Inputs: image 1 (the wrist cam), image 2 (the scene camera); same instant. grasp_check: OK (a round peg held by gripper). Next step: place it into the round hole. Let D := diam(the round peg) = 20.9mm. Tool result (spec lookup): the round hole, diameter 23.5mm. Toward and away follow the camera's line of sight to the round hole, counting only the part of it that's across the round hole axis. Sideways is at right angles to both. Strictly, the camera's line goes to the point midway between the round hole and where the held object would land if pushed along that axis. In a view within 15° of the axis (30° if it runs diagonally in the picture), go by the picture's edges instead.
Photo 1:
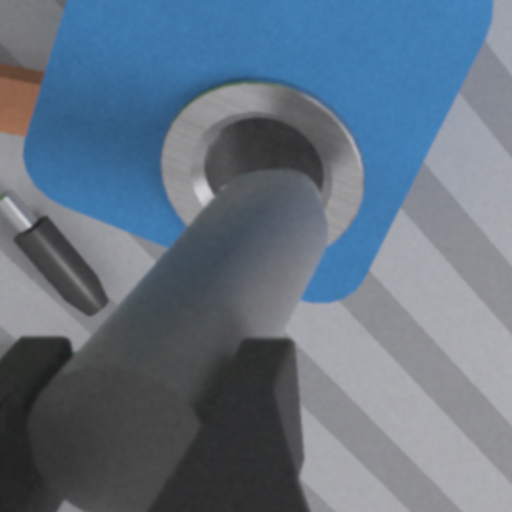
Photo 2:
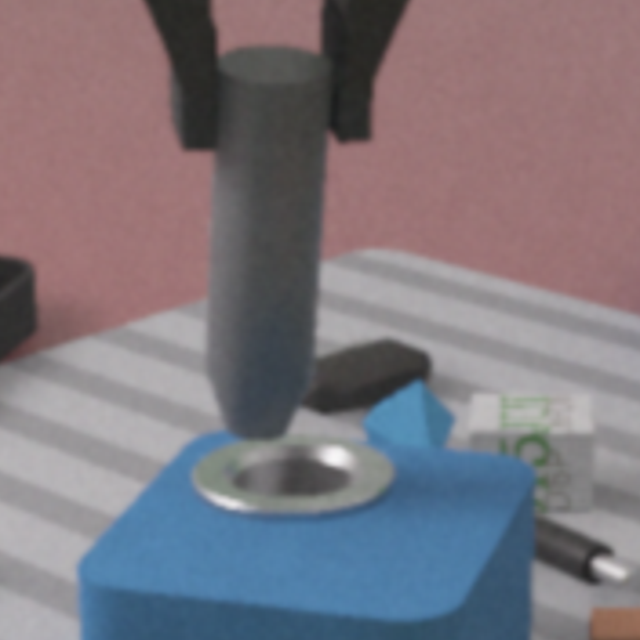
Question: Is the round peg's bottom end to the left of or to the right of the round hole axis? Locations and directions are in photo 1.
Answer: Right

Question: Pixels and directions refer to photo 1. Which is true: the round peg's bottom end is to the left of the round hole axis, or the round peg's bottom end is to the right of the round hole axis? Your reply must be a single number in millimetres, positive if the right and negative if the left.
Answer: 6.1

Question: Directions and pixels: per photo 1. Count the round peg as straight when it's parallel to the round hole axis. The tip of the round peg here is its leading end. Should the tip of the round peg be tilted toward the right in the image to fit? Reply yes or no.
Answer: no

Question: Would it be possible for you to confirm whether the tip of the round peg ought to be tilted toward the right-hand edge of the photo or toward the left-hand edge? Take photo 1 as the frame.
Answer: It ought to be tilted toward the left-hand edge.

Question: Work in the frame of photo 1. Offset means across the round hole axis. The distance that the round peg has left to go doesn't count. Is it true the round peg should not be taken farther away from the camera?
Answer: No

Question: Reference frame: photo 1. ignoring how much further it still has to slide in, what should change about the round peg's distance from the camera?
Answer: make it farther
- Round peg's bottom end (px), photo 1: (287, 200)
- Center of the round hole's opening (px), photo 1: (261, 177)
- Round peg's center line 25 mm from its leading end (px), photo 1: (246, 260)
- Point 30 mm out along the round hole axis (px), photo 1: (220, 260)
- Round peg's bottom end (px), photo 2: (256, 426)
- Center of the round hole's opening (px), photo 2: (293, 470)
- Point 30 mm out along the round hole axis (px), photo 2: (291, 324)
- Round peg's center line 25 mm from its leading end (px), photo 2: (262, 308)
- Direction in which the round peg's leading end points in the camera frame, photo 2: [-0.04, 0.86, 0.51]
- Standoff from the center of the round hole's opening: 9.9 mm
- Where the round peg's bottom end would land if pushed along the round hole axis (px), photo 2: (257, 474)
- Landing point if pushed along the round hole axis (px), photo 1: (297, 175)

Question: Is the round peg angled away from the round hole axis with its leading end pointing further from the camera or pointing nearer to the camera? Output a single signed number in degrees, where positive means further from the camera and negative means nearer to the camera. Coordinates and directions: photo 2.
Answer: 6

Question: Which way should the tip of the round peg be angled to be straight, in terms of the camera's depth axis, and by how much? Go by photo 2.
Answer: Toward the camera, 6°
